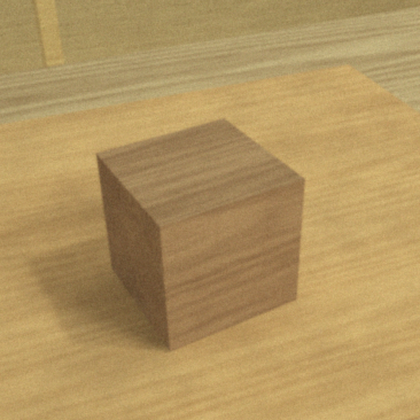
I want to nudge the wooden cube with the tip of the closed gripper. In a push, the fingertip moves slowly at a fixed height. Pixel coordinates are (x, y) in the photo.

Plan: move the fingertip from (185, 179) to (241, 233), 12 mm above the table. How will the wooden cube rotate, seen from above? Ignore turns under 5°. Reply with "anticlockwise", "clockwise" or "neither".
clockwise
